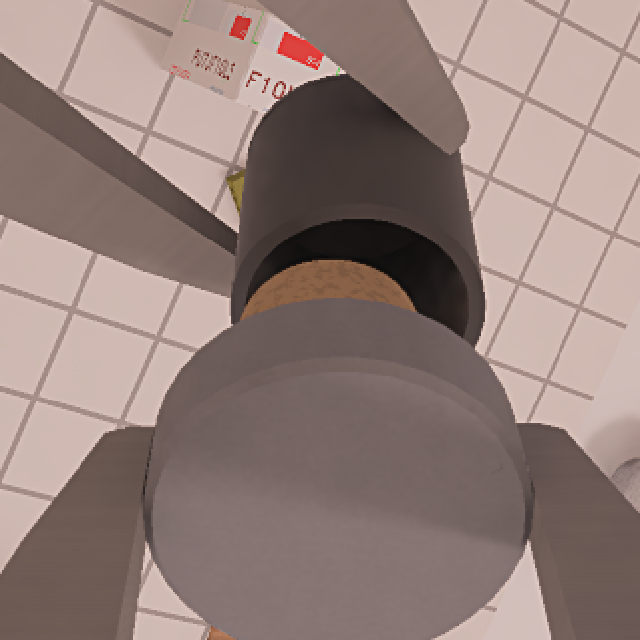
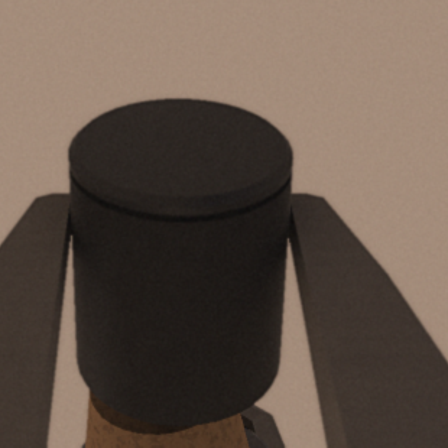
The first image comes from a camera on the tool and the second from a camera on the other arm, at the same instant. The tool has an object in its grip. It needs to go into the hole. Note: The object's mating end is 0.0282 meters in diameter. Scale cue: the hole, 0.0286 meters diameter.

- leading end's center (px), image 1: [329, 339]
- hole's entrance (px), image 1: [357, 312]
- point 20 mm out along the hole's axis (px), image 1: [359, 416]
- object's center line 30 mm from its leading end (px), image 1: [337, 498]
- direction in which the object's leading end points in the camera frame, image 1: [-0.01, -0.46, 0.89]
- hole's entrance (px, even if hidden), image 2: [177, 349]
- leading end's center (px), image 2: [160, 382]
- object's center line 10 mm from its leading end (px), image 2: [164, 432]
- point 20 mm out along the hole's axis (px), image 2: [176, 444]
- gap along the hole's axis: 4.9 mm
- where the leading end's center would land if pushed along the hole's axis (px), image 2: [160, 358]
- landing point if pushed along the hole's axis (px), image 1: [329, 316]
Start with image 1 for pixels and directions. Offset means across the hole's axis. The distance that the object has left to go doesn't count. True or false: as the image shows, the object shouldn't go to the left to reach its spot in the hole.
True
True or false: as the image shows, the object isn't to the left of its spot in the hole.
False
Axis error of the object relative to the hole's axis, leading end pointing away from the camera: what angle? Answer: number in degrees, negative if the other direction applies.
5
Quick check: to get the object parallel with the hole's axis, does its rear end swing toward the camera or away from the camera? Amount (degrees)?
away, 5°
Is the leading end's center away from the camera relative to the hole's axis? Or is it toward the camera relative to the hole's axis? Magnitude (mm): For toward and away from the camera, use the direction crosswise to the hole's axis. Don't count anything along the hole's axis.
away, 0.6 mm
